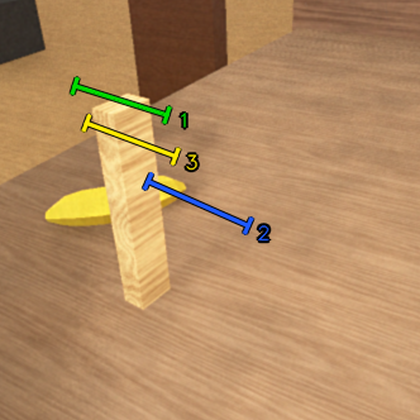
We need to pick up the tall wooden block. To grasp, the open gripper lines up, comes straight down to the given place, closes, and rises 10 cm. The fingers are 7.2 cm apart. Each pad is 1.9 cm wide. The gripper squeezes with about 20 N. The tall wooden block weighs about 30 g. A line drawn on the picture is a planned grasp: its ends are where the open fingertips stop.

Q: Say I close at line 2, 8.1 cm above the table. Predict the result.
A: A finger hits the tall wooden block on the way in.
